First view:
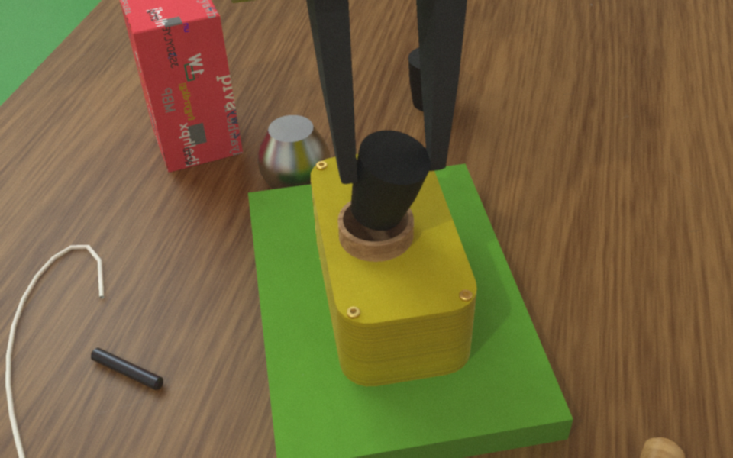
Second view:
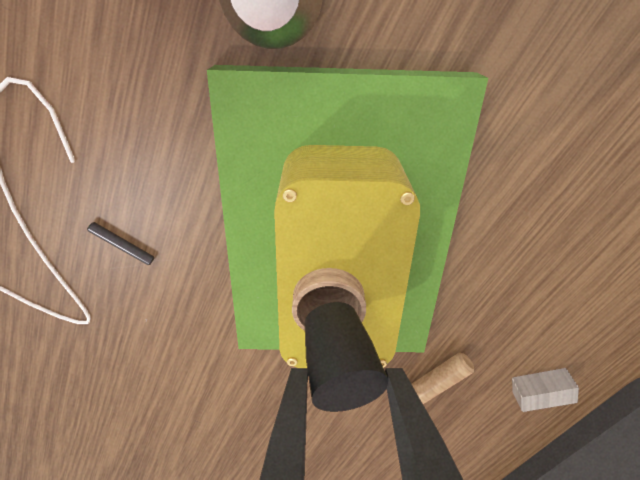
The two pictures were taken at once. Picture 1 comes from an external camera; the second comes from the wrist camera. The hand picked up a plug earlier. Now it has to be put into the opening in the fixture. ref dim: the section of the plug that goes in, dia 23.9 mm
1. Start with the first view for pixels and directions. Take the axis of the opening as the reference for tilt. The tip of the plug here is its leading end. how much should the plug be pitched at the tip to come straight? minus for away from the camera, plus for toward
+7.8°
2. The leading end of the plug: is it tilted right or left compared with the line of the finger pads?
left
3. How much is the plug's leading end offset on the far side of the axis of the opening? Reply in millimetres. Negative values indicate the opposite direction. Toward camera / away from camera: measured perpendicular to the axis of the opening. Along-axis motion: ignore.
0.1
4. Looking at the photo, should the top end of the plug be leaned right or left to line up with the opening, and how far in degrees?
Left, 13.5°
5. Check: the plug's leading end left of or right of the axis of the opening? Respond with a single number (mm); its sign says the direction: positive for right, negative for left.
0.4
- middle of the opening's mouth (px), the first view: (375, 218)
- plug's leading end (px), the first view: (376, 209)
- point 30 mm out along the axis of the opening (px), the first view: (374, 155)
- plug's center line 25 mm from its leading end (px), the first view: (392, 164)
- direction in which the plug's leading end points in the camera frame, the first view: [-0.21, 0.61, 0.77]
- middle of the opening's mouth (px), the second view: (329, 311)
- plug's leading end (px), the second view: (330, 319)
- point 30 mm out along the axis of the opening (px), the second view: (330, 375)
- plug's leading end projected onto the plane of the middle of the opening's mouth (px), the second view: (330, 311)
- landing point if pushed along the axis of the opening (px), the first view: (376, 218)
